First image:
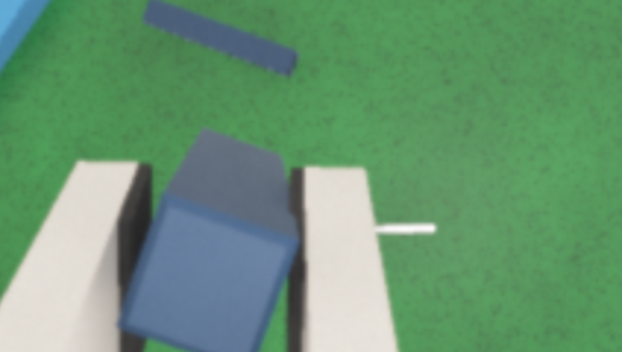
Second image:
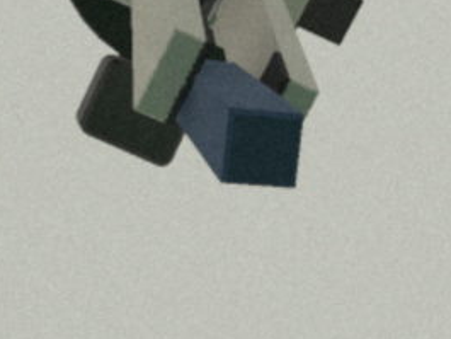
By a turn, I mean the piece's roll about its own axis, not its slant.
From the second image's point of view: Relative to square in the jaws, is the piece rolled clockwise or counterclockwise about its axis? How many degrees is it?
18.3 degrees counterclockwise
